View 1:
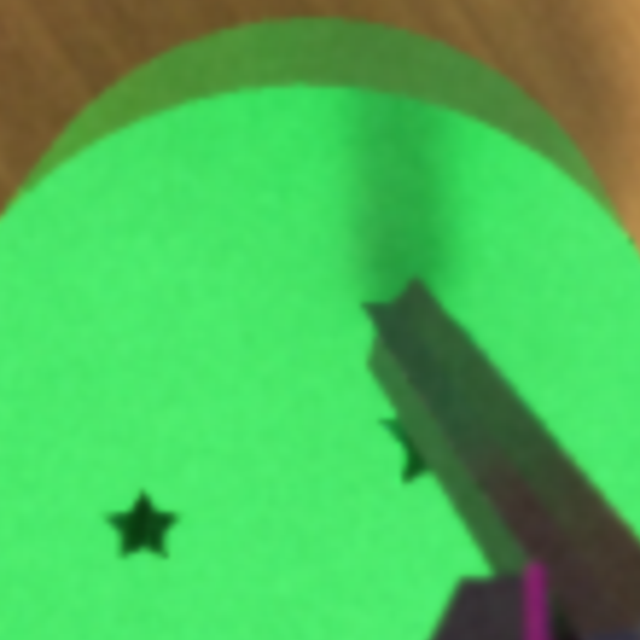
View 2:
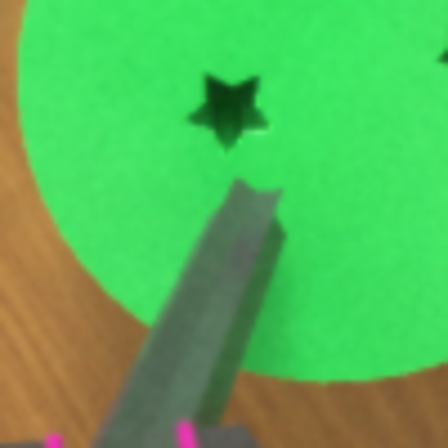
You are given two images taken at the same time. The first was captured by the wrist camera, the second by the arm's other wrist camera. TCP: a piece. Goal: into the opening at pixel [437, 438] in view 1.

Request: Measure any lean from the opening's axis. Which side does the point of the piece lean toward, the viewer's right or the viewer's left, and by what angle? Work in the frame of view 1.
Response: The viewer's left, 9°
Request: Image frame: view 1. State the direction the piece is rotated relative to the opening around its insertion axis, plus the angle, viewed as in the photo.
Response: clockwise, 11°
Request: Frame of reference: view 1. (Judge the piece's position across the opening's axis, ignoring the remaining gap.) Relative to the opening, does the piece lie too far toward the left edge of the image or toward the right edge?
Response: It lies too far toward the left edge.
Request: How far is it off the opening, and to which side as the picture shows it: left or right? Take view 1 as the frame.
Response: 2.1 mm to the left
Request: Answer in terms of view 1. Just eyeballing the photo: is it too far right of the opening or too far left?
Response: It's too far left.
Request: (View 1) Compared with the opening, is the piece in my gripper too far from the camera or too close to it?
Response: It's too close to the camera.
